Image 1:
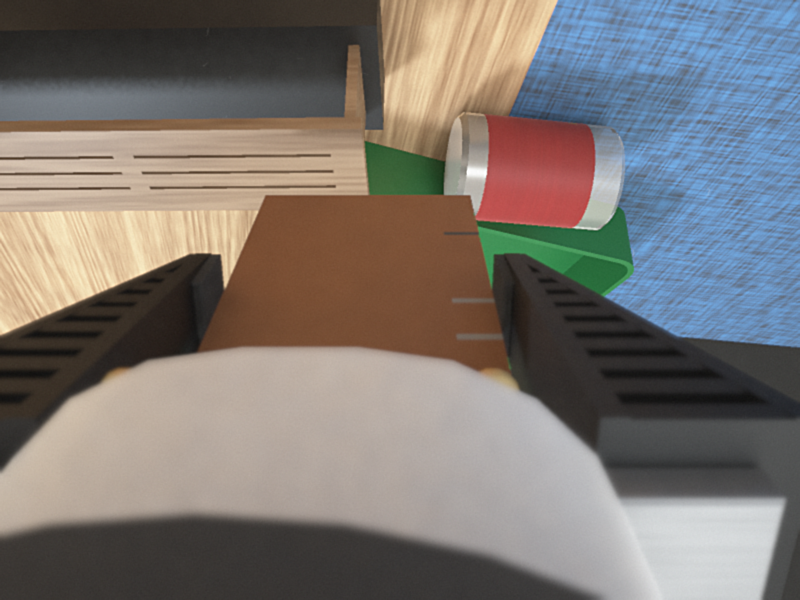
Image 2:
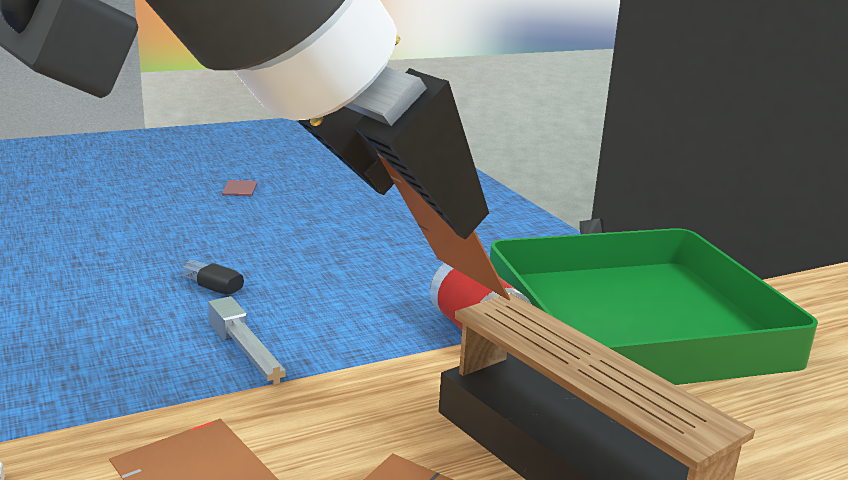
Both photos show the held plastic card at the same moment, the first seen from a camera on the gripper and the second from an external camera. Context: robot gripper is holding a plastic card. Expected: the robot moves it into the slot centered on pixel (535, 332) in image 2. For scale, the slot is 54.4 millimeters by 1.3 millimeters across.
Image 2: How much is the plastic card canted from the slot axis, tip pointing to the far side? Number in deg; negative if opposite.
23
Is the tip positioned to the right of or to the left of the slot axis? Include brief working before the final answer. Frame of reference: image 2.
Tip at [472, 278], slot at [535, 332]
Gap along the axis ≈ 13.7 mm
Pushed straight in, it lands at [470, 304]
Its miss has a component of 67.1 px left
Scale that way ≈ 2.15 px/mm
Offset = 67.1 / 2.15 = 31.2 mm
=> left
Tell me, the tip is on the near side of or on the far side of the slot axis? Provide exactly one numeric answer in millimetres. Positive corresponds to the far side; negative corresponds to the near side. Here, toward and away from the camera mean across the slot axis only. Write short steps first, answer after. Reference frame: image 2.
Image 2: tip at [472, 278], slot at [535, 332]
Image 1: tip at [368, 196], slot at [237, 172]
Let g be the gap along the axis, d the offset away from image 2's camera, and s the offset to the right in image 2
s ≈ -31.2 mm
In image 2 it looks 21.9 mm out along the axis: 0.88 g + 0.48 d + 0.02 s = 21.9
In image 1 it looks 34.1 mm across the axis (right is positive): 0.89 d - 0.46 s = 34.1
Solving: g = 13.5 mm, d = 22.2 mm
=> 22.2
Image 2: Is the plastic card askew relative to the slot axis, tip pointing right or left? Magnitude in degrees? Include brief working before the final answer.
Tip at [472, 278]
30 mm back along its center line: [449, 235]
If it were straight, that would be at [477, 219]
The difference has a component of 25.6 px left
At about 2.18 px/mm, that's 25.6 / 2.18 = 11.7 mm
Its rear end leans asin(11.7 / 30) = 23° that way, so its tip points right
=> right, 23°
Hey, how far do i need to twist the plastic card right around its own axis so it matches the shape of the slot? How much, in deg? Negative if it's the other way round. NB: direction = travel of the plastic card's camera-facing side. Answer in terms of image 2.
1
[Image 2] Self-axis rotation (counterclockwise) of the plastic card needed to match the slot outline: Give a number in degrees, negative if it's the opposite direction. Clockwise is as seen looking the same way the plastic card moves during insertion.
1
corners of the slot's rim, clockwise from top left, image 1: [144, 171], [329, 170], [330, 172], [146, 174]
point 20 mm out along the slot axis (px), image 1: [228, 231]
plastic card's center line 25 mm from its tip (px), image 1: [364, 235]
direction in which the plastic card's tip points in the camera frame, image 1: [0.00, -0.49, 0.87]
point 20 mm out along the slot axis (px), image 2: [539, 293]
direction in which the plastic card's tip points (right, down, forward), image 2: [0.39, 0.68, 0.62]
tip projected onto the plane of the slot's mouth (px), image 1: [369, 155]
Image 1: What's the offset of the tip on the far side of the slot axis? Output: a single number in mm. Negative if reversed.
-13.9
